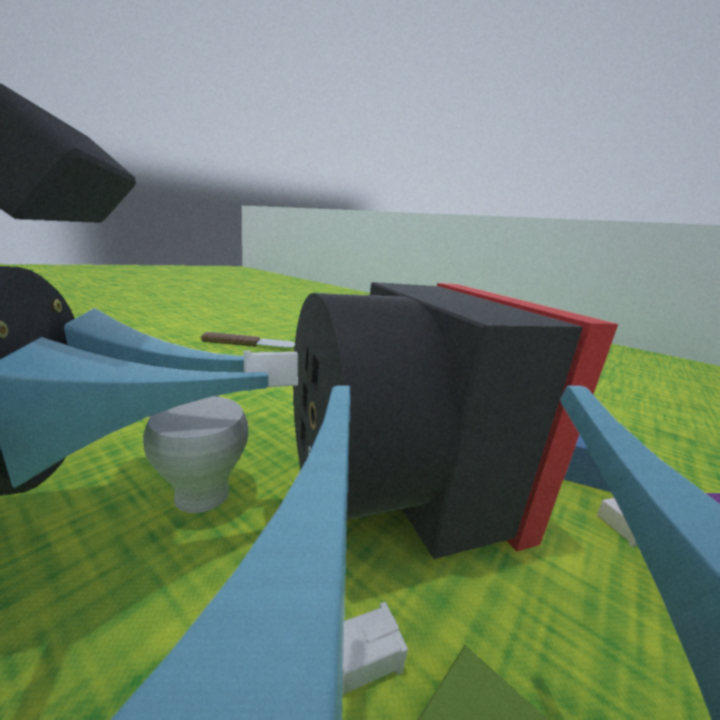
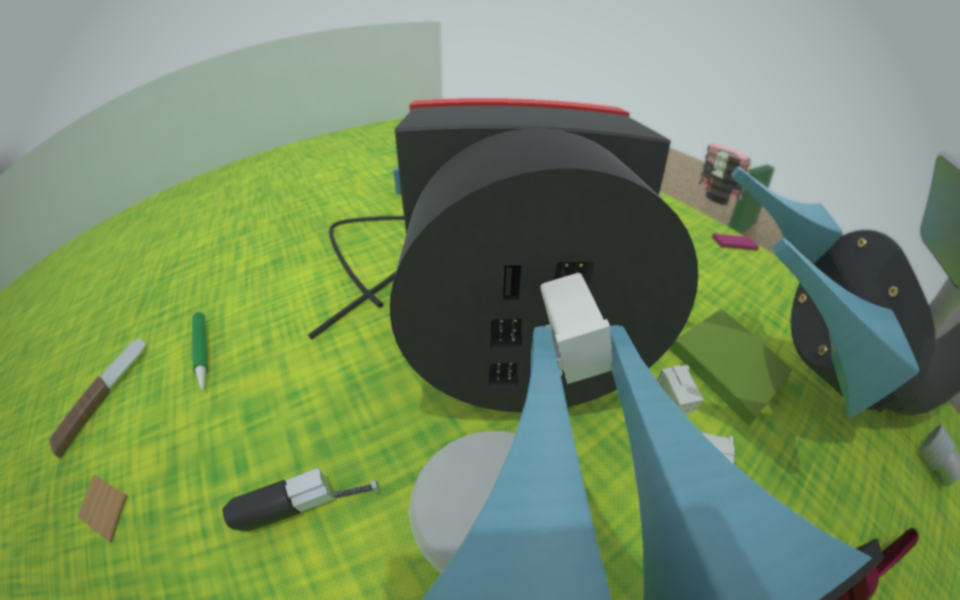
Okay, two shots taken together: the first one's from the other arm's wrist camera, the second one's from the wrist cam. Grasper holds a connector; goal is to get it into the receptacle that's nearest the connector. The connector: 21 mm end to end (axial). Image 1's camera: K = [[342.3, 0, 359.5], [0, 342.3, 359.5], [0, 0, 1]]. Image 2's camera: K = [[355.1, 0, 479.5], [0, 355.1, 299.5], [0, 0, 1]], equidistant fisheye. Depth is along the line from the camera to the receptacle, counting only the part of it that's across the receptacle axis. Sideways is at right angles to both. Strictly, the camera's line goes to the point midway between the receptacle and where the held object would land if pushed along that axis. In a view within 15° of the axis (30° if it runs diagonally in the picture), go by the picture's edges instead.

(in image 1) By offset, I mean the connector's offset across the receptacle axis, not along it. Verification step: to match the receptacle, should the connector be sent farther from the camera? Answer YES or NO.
NO

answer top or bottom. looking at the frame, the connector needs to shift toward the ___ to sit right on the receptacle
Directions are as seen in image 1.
bottom

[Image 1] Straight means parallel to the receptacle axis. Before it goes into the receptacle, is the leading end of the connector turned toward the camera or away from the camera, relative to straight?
away
